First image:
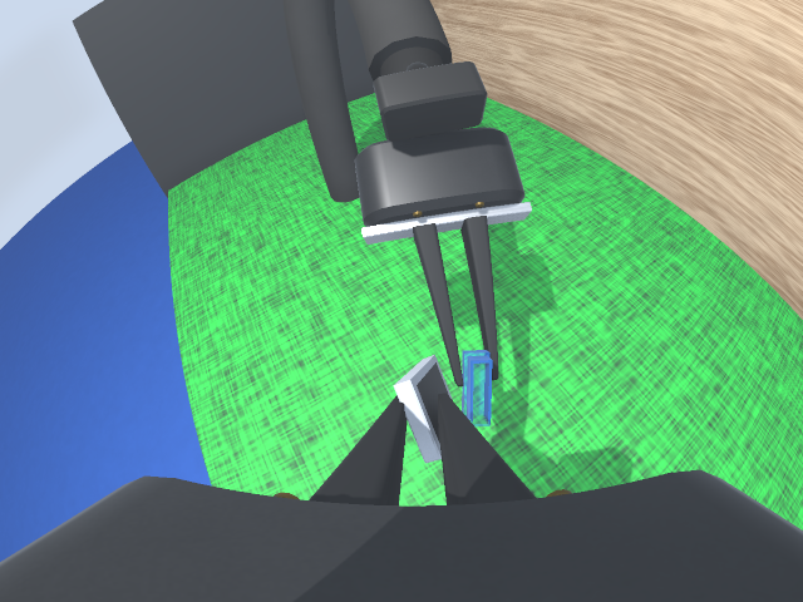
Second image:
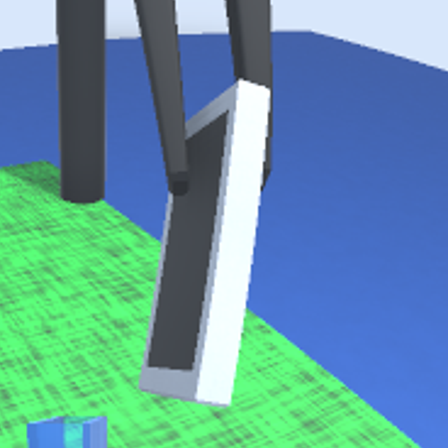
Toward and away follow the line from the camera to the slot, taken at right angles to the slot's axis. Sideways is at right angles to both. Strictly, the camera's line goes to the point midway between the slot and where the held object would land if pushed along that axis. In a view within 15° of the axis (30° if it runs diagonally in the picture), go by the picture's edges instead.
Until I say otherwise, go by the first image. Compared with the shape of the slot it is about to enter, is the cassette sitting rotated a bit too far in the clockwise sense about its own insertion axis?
No
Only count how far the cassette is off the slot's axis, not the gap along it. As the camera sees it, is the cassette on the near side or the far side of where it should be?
the near side
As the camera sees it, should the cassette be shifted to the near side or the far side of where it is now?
the far side
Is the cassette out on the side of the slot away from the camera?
No
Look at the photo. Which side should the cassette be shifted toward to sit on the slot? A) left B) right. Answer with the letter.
B
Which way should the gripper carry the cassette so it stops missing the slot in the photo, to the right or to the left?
It should carry it to the right.
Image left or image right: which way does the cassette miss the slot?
Image left
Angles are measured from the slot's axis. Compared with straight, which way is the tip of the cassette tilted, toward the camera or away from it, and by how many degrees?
Away from the camera, 5°
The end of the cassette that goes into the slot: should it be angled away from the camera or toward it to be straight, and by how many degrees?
Toward the camera, 5°
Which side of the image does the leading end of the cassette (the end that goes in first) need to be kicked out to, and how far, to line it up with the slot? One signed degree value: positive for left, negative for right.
10°
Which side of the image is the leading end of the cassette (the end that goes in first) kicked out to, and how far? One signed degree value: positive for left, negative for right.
-10°
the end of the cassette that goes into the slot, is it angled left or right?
right
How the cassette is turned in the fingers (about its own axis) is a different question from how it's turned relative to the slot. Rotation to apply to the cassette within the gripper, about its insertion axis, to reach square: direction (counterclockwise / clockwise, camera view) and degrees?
clockwise, 21°
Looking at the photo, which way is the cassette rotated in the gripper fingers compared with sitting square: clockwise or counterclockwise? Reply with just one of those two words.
counterclockwise
